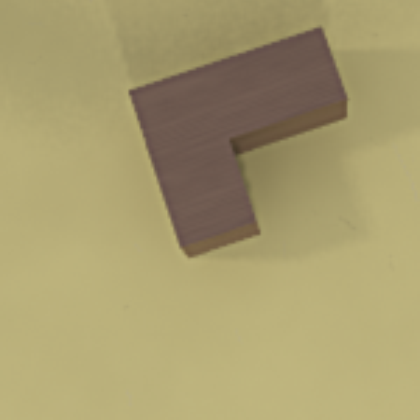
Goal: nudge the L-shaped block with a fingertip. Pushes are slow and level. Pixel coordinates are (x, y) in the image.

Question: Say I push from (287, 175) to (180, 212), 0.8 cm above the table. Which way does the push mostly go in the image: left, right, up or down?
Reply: left

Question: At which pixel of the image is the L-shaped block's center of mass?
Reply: (231, 133)

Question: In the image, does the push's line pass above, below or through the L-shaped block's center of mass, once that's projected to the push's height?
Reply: Below it

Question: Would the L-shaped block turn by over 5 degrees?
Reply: Yes
